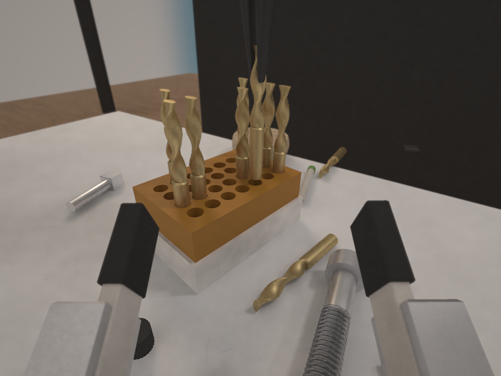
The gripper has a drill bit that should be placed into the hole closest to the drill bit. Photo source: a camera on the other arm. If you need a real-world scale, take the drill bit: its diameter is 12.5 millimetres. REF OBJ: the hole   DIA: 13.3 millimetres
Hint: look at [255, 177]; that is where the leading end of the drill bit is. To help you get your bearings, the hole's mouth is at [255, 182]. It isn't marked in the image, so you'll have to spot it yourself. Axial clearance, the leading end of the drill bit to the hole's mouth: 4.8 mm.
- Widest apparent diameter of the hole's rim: 14 px
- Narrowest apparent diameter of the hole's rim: 7 px
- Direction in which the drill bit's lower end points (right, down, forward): [-0.02, 0.86, 0.51]
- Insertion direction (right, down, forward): [-0.02, 0.86, 0.51]
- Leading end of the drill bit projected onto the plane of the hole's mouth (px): [255, 182]
